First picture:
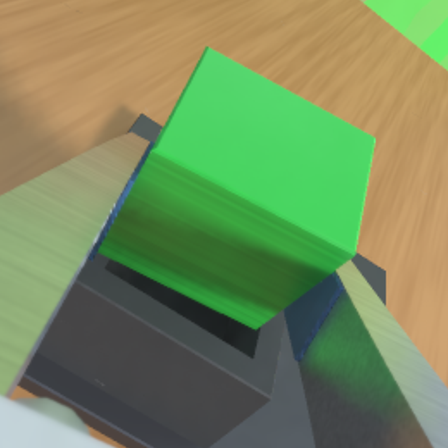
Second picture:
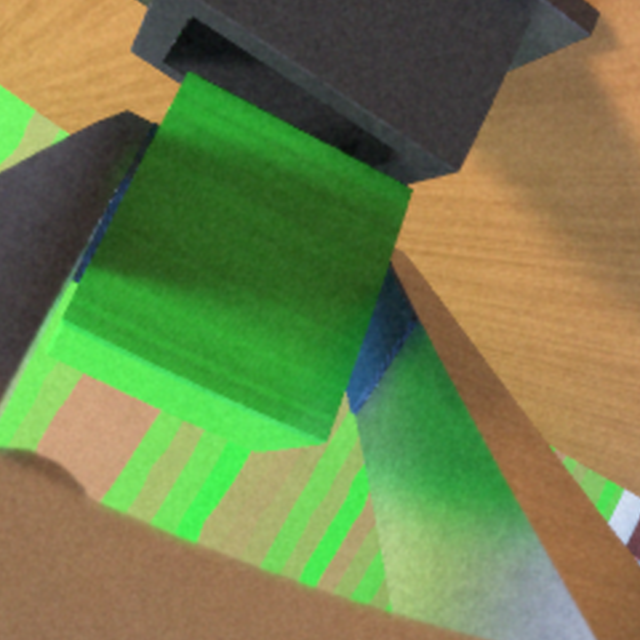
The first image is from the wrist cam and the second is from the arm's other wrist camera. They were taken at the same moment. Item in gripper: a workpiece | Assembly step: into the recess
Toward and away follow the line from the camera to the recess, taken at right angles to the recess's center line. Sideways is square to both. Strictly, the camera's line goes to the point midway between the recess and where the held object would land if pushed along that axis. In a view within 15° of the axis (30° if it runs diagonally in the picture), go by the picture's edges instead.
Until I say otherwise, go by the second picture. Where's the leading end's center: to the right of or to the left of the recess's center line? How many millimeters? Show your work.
Leading end at (273, 163), recess at (274, 105)
Gap along the axis ≈ 8.1 mm
Pushed straight in, it lands at (298, 120)
Its miss has a component of 28.1 px to the right
Scale that way ≈ 6.28 px/mm
Offset = 28.1 / 6.28 = 4.5 mm
Answer: Right, 4.5 mm
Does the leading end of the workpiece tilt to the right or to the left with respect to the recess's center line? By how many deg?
Left, 6 degrees
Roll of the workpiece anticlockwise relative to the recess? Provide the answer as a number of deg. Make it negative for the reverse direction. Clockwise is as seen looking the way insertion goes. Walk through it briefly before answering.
Across its leading end, its midline runs from (171, 110) to (371, 213)
Matched to the recess, that would run from (173, 107) to (368, 215)
So it's rolled about 3° anticlockwise
Answer: 3
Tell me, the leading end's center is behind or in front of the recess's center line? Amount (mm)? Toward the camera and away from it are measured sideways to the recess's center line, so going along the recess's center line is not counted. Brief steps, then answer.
The second picture: leading end at (273, 163), recess at (274, 105)
The first picture: leading end at (198, 239), recess at (197, 268)
Let g be the gap along the axis, d the offset away from the second picture's camera, and s the offset to the right in the second picture
s ≈ 4.5 mm
In the second picture it looks 7.8 mm out along the axis: 0.95 g + 0.3 d - 0.01 s = 7.8
In the first picture it looks 4.7 mm out along the axis: 0.71 g + 0.64 d - 0.29 s = 4.7
Solving: g = 8.2 mm, d = 0.3 mm
Answer: Behind, 0.3 mm
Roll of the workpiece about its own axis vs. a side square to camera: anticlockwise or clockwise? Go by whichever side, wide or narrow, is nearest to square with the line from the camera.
Clockwise
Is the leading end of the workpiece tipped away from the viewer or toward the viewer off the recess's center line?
Away
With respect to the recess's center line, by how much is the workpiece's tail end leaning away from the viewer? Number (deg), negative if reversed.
-14
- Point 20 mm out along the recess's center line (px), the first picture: (242, 217)
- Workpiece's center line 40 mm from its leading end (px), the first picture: (276, 142)
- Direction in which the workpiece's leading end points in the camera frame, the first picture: [-0.38, 0.56, 0.74]
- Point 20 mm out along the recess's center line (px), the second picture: (210, 212)
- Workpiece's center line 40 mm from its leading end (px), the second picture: (172, 397)
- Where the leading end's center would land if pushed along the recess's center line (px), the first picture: (181, 259)
